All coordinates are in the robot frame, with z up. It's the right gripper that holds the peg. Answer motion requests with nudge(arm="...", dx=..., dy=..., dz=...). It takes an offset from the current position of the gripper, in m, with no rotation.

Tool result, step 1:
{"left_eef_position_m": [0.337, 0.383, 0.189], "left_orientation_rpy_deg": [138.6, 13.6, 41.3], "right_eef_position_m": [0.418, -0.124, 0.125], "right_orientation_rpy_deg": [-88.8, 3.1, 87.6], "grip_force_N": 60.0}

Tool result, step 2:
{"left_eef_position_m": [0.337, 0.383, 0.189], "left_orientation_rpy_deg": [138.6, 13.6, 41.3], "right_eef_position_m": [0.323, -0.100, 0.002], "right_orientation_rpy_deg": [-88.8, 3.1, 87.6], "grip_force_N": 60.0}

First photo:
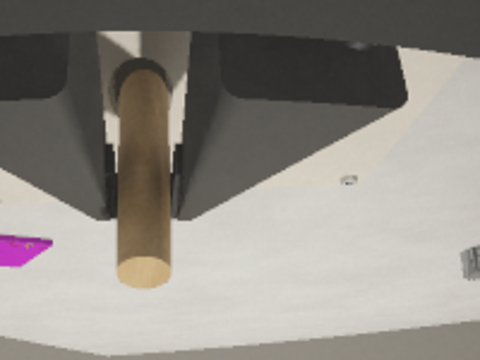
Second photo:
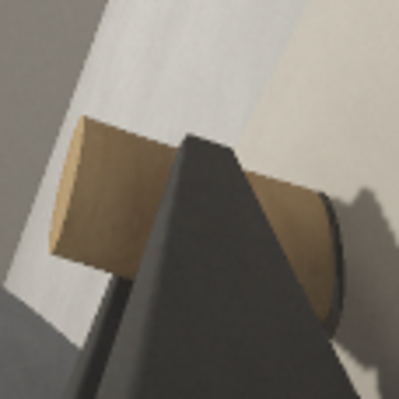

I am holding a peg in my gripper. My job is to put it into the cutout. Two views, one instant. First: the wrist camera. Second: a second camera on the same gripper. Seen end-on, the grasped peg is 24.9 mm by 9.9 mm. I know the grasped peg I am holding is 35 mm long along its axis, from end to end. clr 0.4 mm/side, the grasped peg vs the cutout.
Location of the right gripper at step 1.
[0.418, -0.124, 0.125]

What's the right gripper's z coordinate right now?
0.002

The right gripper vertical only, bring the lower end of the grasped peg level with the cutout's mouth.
nudge(arm="right", dx=0.000, dy=0.000, dz=-0.001)
